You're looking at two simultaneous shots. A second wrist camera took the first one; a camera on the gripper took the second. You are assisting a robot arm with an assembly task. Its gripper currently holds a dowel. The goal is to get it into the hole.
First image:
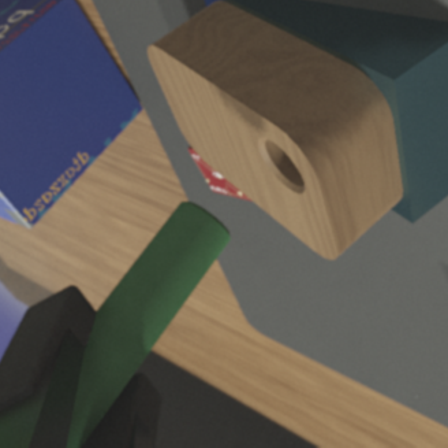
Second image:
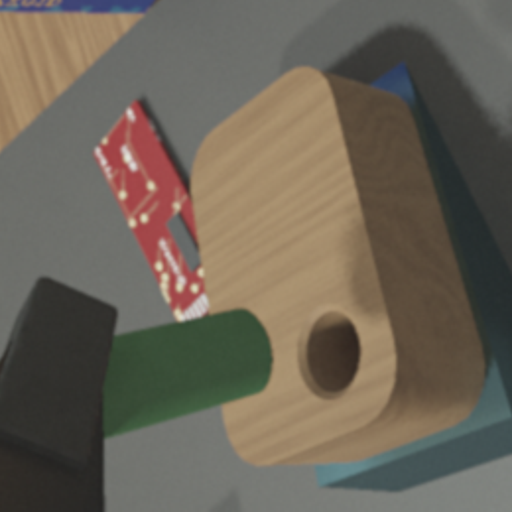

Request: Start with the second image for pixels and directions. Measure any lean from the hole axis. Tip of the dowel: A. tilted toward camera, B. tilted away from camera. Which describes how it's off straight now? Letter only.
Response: A
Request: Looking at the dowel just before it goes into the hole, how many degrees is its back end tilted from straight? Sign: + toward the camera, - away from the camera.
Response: -3°
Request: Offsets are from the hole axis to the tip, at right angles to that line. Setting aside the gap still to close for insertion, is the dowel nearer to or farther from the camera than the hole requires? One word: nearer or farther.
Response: nearer
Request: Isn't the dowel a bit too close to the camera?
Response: Yes
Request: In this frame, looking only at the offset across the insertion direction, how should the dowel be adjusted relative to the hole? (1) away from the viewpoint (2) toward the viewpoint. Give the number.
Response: 1
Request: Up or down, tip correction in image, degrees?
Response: Down 14°
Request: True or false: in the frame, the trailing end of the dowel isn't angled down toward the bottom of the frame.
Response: False
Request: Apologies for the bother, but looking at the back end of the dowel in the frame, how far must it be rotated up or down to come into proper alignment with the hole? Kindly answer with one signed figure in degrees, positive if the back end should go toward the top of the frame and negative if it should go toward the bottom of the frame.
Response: +14°
